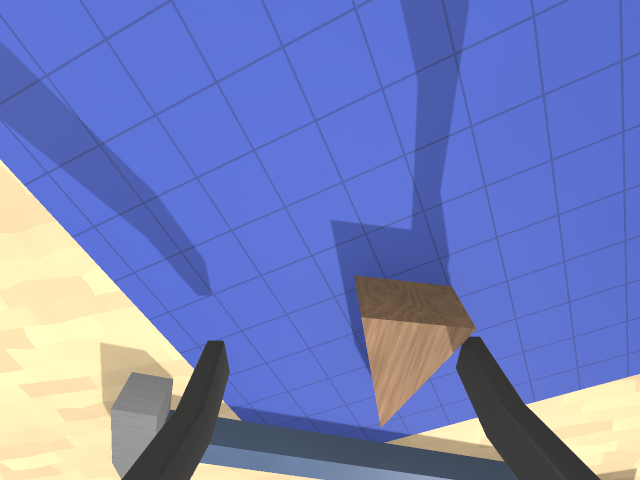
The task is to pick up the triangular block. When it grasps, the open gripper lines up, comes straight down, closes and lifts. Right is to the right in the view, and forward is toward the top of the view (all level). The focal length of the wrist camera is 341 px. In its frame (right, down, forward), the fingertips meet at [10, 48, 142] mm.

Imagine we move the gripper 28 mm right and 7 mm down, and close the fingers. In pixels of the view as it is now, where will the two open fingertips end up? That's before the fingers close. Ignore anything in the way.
[295, 344] and [516, 340]

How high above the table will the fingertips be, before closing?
17 mm

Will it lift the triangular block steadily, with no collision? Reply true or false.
true
